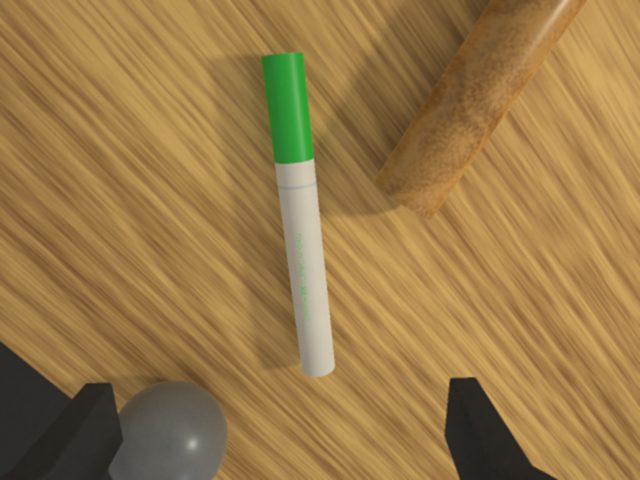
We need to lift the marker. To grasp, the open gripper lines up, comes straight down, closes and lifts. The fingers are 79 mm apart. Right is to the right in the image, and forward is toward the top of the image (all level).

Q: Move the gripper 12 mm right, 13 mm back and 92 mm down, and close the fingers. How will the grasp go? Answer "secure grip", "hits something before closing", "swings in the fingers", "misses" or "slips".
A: slips
